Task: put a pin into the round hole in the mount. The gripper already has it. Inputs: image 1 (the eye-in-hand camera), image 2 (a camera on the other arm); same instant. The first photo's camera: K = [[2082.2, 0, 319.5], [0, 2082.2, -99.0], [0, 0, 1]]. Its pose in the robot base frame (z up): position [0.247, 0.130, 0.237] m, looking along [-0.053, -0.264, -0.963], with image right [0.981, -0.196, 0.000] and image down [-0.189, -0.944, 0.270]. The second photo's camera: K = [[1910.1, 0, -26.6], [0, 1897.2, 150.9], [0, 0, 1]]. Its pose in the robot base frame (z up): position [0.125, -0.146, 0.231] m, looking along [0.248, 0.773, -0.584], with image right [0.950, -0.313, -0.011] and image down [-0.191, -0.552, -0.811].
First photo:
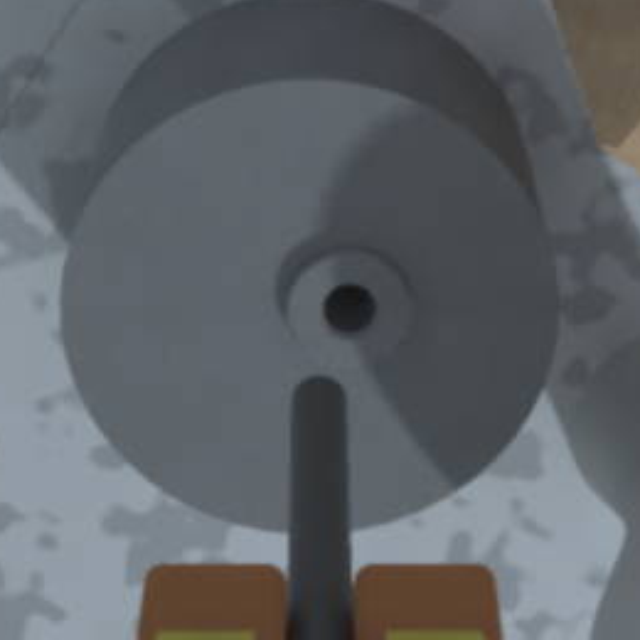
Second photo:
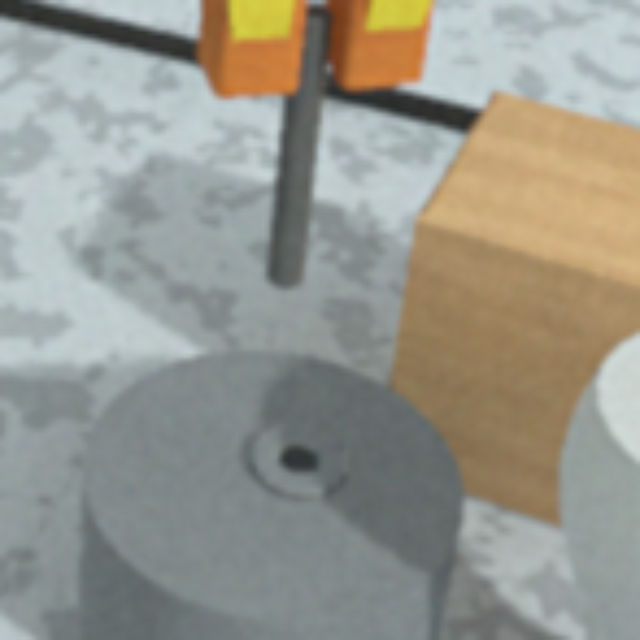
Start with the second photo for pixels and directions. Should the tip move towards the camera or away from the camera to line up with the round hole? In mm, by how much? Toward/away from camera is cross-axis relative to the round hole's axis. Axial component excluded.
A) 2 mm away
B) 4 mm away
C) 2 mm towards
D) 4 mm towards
D

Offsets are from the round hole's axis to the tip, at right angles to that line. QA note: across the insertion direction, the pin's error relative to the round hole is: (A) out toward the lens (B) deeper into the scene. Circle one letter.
B

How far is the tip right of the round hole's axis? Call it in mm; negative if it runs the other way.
-5

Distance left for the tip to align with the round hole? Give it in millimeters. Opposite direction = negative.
-5
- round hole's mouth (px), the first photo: (349, 311)
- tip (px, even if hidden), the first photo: (319, 397)
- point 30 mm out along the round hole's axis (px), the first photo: (353, 457)
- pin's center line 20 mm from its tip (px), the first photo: (319, 511)
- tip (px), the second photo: (284, 280)
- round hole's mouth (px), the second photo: (299, 457)
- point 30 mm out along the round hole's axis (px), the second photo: (319, 299)
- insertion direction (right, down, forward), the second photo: [0.01, 0.81, 0.58]
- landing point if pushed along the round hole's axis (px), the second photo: (267, 431)
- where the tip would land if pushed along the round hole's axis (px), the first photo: (319, 262)

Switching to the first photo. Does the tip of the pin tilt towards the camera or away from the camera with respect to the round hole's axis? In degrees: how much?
1 degree away

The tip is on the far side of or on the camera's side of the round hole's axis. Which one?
camera's side
